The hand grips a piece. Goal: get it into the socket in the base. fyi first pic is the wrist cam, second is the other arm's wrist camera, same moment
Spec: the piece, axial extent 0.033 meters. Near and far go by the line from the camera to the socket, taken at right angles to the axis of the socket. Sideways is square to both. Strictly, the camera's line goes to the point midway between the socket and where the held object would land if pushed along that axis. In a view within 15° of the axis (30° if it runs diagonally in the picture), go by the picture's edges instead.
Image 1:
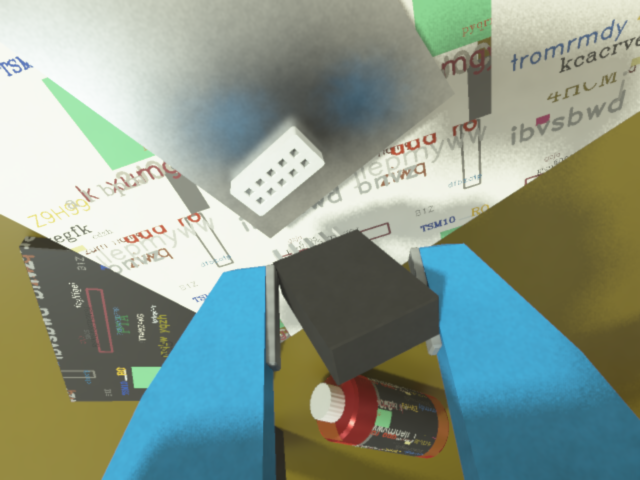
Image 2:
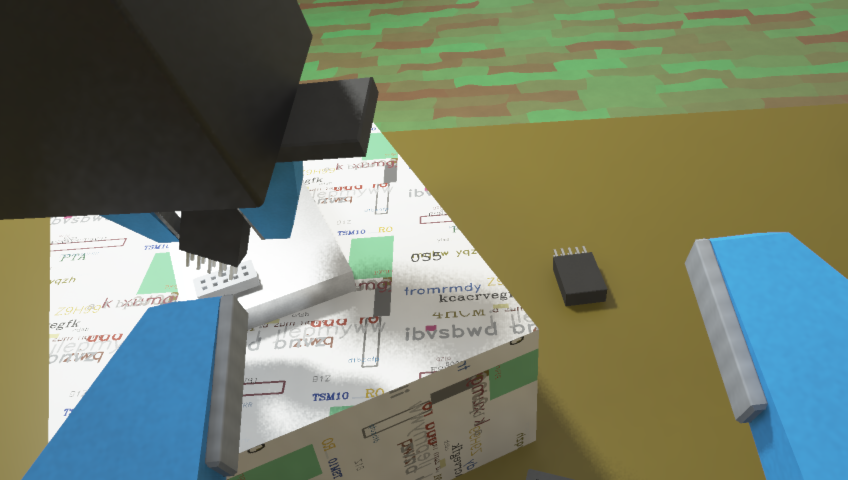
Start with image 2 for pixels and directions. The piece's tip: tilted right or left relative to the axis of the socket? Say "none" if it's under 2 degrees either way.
left

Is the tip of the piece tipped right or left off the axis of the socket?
left

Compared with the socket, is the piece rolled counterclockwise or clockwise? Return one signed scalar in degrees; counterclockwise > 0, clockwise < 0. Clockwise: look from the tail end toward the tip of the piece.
-33

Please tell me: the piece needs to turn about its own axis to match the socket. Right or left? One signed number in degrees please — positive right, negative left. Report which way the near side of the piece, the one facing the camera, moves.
33

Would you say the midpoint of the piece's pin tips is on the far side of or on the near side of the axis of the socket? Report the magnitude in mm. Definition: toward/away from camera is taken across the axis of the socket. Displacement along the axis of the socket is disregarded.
near side, 10.4 mm

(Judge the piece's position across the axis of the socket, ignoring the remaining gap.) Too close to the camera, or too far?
Too close.

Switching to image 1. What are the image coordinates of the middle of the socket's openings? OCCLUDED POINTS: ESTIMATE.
(277, 178)

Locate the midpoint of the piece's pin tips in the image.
(306, 246)

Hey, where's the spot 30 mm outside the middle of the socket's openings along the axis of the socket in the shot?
(285, 273)

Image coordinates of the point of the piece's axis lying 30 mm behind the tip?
(380, 331)

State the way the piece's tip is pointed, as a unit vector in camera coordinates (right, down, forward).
[-0.40, -0.42, 0.81]

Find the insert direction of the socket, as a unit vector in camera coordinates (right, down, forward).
[-0.13, -0.65, 0.75]

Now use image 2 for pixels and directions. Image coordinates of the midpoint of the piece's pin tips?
(211, 269)

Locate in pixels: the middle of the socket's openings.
(224, 277)

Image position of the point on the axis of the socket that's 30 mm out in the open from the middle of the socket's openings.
(197, 206)

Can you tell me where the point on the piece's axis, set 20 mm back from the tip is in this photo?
(217, 215)

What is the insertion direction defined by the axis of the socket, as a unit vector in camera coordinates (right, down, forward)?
[0.09, 0.76, 0.64]

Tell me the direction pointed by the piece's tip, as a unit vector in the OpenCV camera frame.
[-0.25, 0.82, 0.52]

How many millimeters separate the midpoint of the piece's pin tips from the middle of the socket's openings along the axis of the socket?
13.2 mm

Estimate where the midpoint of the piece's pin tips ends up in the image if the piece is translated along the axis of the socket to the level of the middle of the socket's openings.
(223, 299)

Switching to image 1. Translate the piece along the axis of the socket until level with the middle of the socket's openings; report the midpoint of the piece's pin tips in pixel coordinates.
(301, 210)

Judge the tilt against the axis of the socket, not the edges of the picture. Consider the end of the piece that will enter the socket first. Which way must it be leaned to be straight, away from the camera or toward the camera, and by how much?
Toward the camera, 12°

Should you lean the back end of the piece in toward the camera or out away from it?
away
